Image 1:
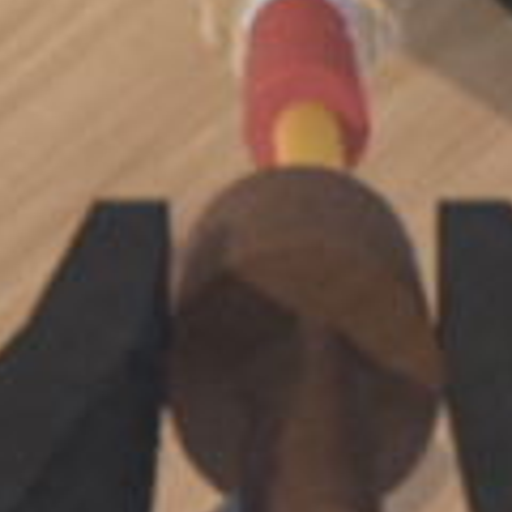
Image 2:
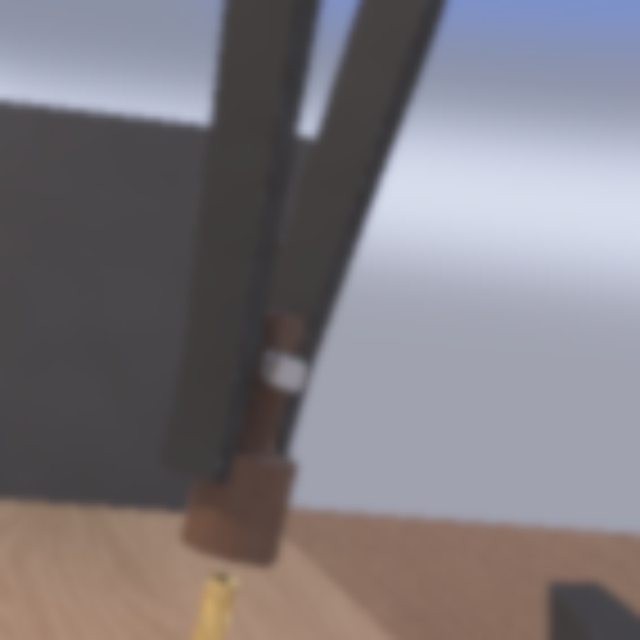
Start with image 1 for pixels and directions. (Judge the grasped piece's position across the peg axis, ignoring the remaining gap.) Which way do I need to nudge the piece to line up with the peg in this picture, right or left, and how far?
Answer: Right, 1 mm
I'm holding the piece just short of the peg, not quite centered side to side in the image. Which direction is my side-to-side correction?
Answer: Rightward.
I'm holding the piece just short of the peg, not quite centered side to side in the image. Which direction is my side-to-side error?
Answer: Leftward.
